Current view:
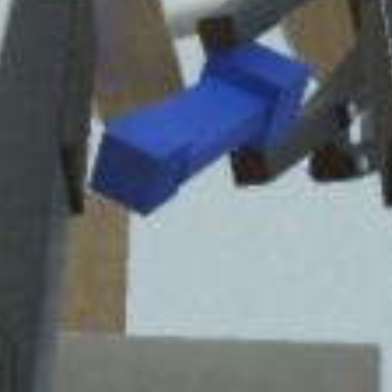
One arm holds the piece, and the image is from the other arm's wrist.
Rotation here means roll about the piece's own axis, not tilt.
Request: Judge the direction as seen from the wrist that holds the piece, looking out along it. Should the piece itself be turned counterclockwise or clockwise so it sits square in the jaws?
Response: Clockwise
